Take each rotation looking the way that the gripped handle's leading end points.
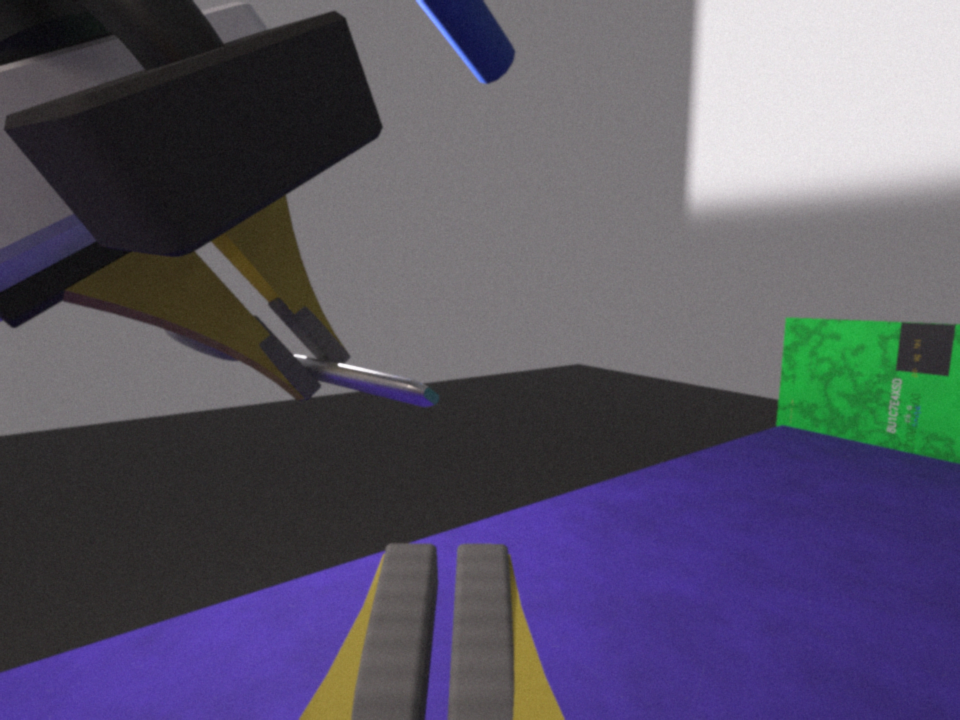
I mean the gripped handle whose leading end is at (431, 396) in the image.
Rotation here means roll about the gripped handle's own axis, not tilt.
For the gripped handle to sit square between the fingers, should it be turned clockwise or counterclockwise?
counterclockwise
